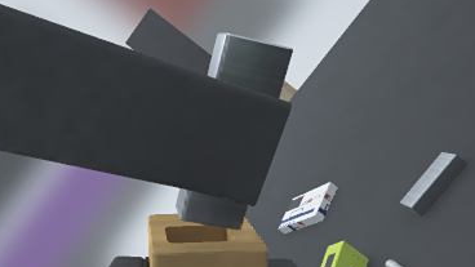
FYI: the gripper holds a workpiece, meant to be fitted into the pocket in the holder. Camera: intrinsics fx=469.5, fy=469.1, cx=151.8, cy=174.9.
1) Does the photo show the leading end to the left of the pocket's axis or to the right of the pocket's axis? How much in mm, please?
Right, 2.1 mm
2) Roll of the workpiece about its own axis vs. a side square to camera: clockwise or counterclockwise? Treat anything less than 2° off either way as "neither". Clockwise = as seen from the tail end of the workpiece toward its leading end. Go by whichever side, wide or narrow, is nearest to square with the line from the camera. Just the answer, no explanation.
Counterclockwise
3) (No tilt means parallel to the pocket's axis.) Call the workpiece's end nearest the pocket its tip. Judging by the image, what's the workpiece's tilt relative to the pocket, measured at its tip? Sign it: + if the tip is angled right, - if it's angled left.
-14°
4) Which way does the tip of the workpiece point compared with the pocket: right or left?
Left
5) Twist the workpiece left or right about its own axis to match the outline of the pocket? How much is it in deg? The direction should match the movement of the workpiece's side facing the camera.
Left, 2°
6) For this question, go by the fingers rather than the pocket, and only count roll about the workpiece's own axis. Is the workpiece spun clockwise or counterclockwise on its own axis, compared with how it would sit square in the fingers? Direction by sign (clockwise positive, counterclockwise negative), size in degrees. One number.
0
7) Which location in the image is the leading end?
(207, 218)
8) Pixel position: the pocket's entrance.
(198, 233)
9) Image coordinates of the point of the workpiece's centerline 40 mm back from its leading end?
(250, 55)
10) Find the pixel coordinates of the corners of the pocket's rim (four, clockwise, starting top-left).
(164, 226), (226, 224), (236, 240), (167, 243)
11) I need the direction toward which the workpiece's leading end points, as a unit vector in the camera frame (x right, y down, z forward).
[-0.21, 0.94, 0.27]
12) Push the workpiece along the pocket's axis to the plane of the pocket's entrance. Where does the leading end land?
(206, 235)
